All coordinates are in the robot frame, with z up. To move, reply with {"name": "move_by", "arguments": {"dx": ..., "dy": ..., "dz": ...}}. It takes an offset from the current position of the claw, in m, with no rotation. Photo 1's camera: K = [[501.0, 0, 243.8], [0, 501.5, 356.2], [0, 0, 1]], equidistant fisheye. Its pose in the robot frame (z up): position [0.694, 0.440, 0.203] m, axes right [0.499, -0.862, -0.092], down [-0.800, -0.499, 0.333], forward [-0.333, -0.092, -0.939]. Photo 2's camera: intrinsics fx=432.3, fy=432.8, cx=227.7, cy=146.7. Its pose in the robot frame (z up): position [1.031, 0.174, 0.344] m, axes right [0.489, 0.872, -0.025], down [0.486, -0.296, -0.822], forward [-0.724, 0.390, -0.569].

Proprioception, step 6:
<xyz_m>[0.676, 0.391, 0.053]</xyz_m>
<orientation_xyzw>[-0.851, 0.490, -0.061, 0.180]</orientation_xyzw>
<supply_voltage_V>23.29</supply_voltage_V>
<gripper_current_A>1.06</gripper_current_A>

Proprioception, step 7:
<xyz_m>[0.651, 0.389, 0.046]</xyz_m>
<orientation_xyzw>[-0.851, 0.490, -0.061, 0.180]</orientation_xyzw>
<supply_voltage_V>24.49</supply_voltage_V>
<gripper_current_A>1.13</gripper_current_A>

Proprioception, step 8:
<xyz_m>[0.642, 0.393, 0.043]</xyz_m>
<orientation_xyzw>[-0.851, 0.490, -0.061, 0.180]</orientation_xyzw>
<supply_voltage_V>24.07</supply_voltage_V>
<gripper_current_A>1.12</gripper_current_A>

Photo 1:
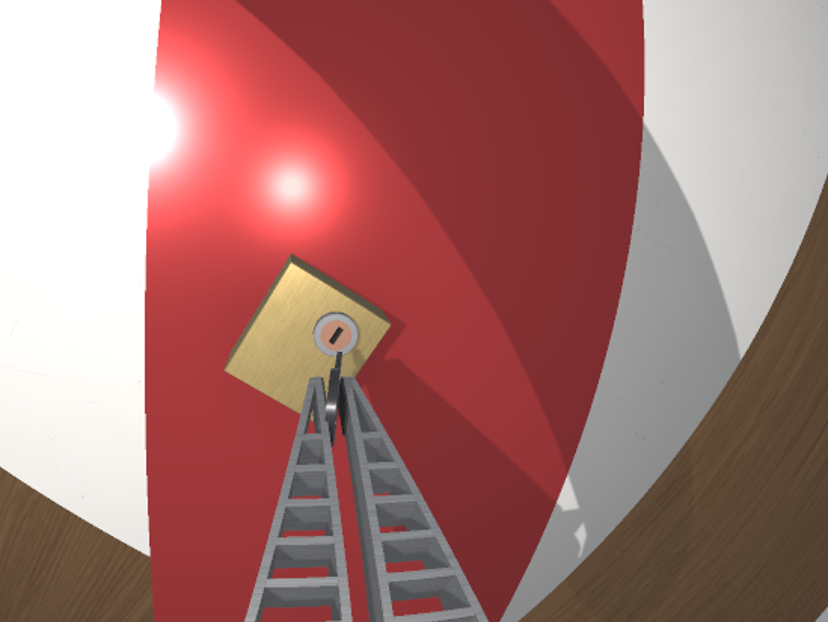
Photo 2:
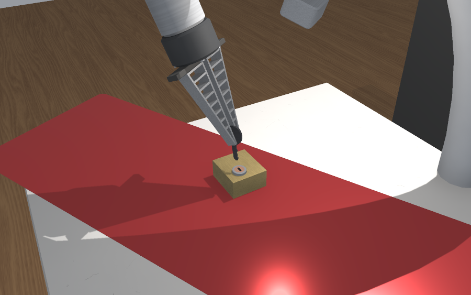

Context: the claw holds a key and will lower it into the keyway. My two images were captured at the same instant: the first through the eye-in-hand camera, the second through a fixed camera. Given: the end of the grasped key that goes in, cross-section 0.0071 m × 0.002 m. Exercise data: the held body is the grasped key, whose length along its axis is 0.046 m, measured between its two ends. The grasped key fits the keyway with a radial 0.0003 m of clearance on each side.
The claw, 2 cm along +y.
{"name": "move_by", "arguments": {"dx": 0.000, "dy": 0.020, "dz": 0.000}}

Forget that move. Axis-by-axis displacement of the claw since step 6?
[-0.034, 0.002, -0.010]
